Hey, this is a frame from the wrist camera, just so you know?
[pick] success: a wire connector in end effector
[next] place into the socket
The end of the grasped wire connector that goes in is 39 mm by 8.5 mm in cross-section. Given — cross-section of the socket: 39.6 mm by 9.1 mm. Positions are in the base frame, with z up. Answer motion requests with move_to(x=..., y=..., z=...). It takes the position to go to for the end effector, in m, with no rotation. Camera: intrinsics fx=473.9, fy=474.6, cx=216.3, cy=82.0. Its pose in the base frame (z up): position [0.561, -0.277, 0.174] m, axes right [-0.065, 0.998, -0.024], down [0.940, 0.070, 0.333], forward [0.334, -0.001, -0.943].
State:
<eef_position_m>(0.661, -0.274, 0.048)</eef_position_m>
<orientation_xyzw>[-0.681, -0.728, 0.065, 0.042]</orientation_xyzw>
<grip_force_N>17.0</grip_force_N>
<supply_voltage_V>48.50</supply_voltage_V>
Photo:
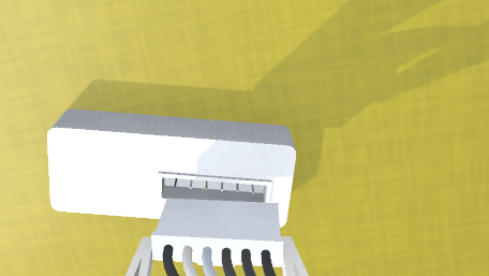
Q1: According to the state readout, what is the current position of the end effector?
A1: (0.661, -0.274, 0.048)
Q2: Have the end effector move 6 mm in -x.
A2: move_to(x=0.655, y=-0.274, z=0.048)
